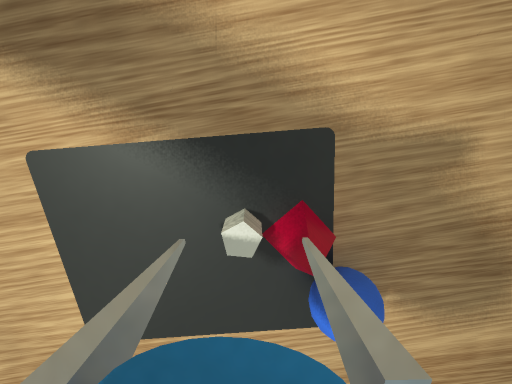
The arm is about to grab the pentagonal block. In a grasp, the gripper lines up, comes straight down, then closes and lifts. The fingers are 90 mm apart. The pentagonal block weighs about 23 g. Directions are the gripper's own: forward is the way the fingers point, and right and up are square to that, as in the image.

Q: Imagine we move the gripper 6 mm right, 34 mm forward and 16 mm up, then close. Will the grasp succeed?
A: No.

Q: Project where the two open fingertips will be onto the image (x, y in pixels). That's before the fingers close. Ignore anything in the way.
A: [201, 206] and [301, 205]

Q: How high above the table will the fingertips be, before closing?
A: 14 mm
